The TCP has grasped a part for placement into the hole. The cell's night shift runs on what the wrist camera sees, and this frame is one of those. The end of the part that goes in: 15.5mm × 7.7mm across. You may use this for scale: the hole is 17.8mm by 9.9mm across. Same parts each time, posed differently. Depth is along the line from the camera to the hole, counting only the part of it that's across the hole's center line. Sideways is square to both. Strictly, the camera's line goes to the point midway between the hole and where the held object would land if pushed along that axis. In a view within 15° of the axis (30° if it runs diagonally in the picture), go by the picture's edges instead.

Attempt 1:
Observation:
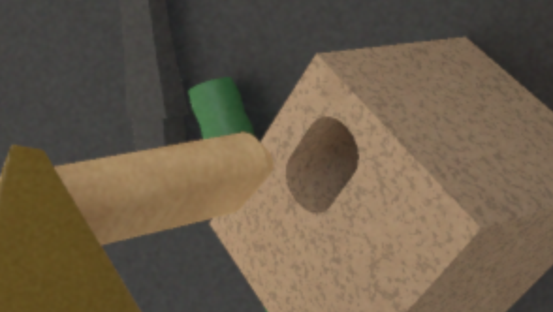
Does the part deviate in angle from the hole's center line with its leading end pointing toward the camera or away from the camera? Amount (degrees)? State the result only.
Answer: Toward, 1°
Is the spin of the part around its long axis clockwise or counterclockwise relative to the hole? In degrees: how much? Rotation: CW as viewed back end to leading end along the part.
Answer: Clockwise, 5°
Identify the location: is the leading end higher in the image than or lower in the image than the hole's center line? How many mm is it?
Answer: Higher, 1.3 mm
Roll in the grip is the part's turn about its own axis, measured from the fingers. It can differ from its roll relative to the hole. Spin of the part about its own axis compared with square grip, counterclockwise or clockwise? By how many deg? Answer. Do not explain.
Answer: Clockwise, 5°
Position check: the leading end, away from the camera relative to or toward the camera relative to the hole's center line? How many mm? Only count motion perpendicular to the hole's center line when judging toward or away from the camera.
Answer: Away, 4.1 mm
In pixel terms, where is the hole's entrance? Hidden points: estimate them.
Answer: (320, 165)
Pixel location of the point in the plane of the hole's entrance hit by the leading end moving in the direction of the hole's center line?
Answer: (299, 160)

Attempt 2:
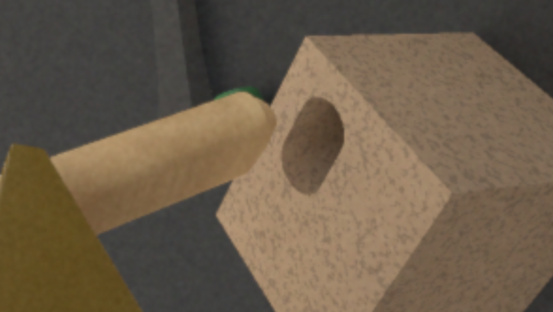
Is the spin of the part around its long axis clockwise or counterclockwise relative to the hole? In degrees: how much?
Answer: Clockwise, 4°
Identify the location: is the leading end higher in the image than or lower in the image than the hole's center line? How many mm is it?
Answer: Higher, 3.5 mm
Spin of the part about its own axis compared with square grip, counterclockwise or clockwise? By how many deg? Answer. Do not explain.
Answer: Counterclockwise, 1°
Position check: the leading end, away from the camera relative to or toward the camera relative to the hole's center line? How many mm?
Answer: Toward, 2.3 mm
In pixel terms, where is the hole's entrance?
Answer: (311, 145)
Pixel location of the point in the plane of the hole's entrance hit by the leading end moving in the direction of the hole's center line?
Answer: (317, 122)

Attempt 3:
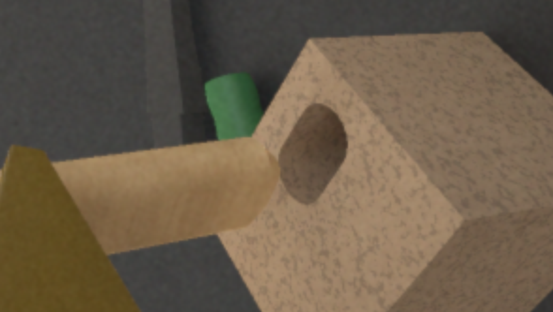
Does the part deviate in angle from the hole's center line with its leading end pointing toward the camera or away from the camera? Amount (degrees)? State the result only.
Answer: Away, 1°
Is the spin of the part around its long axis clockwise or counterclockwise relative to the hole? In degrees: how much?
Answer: Counterclockwise, 8°
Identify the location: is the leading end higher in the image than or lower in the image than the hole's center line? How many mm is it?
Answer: Lower, 2.8 mm
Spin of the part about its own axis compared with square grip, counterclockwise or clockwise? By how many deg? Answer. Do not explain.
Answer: Counterclockwise, 8°
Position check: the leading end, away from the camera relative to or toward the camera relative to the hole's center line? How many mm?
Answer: Away, 5.5 mm
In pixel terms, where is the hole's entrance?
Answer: (311, 154)
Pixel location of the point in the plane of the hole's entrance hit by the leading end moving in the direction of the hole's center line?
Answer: (291, 176)

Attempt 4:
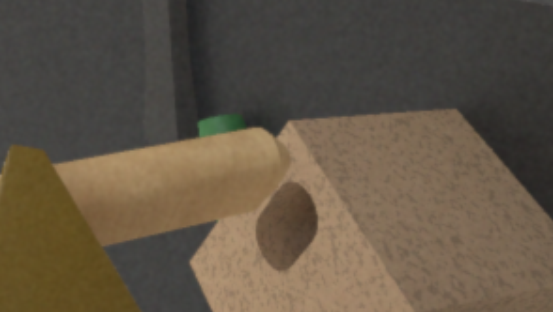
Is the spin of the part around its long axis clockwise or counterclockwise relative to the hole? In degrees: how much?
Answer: Counterclockwise, 1°
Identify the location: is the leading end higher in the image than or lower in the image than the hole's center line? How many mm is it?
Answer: Higher, 9.2 mm
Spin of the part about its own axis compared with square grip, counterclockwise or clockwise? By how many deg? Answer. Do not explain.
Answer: Clockwise, 2°
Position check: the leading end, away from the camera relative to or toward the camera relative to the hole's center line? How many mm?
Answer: Toward, 12.8 mm
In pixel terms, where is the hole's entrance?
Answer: (285, 226)
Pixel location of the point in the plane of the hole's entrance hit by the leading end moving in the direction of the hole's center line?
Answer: (324, 160)

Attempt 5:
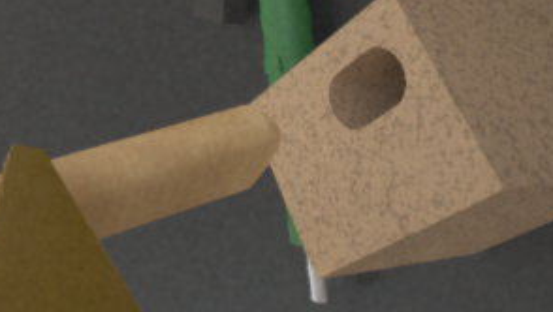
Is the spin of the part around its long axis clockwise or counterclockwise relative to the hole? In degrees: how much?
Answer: Counterclockwise, 17°
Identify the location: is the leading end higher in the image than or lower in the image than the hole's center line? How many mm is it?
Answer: Lower, 7.0 mm
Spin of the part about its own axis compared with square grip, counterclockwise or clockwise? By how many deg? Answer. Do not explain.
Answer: 0°
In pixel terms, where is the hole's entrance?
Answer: (365, 88)
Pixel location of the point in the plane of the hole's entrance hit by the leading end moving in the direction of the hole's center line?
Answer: (365, 133)

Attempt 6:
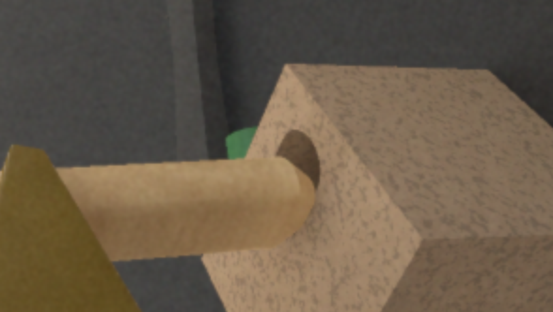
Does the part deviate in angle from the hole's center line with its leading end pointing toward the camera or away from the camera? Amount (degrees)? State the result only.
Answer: Toward, 4°
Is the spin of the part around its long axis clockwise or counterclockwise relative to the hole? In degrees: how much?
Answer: Clockwise, 6°
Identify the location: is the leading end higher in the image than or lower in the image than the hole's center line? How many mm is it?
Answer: Lower, 2.5 mm
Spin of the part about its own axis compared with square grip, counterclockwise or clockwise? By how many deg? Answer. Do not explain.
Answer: 0°
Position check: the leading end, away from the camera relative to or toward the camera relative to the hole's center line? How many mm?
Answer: Toward, 2.8 mm
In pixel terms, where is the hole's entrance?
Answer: (289, 183)
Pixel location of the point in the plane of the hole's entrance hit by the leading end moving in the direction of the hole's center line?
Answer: (303, 201)
